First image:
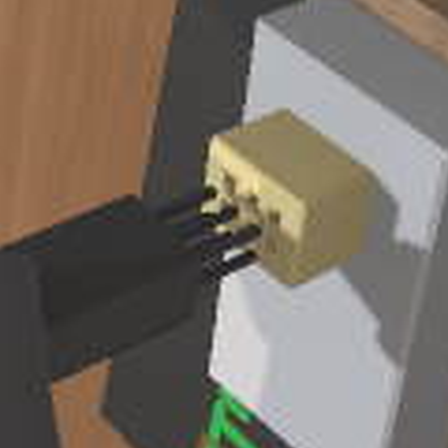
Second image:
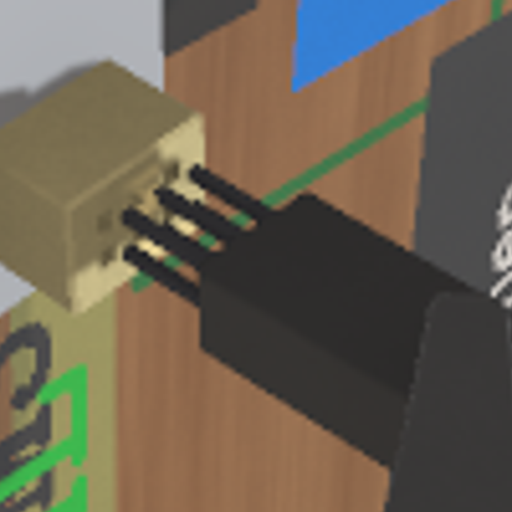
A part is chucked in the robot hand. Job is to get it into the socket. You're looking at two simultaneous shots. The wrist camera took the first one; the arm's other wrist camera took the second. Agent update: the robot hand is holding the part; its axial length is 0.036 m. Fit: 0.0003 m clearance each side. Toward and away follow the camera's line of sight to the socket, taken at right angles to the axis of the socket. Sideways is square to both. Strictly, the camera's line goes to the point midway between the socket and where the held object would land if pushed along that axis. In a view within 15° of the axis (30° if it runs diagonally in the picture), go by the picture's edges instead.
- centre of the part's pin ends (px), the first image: (233, 223)
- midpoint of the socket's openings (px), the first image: (249, 213)
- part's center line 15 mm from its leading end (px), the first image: (117, 275)
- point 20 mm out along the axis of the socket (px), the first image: (93, 282)
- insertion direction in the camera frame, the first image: [0.76, -0.27, 0.60]
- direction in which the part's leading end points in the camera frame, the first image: [0.76, -0.28, 0.59]
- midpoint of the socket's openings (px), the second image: (141, 216)
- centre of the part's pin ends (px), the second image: (160, 211)
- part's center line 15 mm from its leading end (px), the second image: (310, 304)
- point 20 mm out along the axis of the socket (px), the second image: (341, 343)
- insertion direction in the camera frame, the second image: [-0.83, -0.40, 0.40]
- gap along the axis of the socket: 1 mm
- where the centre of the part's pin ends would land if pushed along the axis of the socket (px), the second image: (146, 202)
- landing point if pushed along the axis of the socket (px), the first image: (244, 218)

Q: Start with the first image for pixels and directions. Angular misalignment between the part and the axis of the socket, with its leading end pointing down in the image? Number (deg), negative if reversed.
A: -0.2

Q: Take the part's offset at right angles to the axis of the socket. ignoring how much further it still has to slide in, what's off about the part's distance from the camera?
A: it's too far

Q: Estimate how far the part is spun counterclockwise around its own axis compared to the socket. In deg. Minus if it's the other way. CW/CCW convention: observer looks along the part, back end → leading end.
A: -3.0

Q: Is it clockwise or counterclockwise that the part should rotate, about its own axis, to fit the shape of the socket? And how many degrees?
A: counterclockwise, 3.0°
